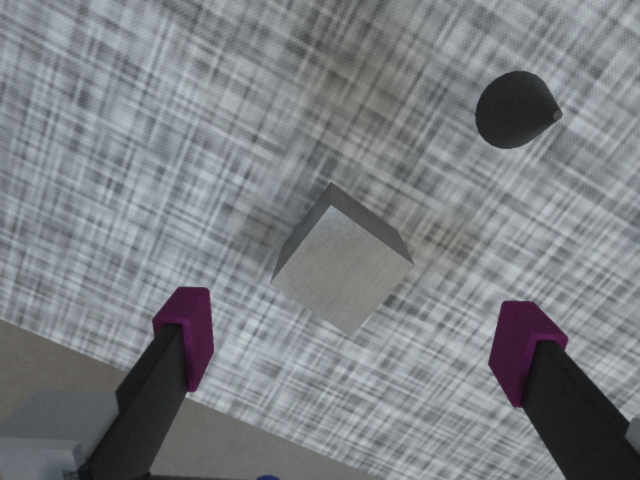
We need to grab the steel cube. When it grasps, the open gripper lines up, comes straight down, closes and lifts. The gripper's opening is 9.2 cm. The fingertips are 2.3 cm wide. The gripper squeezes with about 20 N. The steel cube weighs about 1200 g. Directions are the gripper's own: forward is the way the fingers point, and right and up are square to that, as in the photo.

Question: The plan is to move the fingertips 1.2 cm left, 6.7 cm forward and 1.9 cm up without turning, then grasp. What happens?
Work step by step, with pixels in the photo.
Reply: Open fingertips: (225, 208) and (419, 216)
Their height above the table: 6.0 cm
Way in: clear.
Between the pads: nothing. They close 0.6 cm short of it.
Answer: The fingers miss it, and close on air.

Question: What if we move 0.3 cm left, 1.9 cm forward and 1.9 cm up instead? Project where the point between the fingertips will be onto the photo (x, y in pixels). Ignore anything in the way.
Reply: (345, 252)

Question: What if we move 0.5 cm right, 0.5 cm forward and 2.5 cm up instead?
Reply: (371, 252)

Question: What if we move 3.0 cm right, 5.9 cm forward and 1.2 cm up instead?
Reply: (413, 235)

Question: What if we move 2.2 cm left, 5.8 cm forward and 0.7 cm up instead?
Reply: (299, 241)
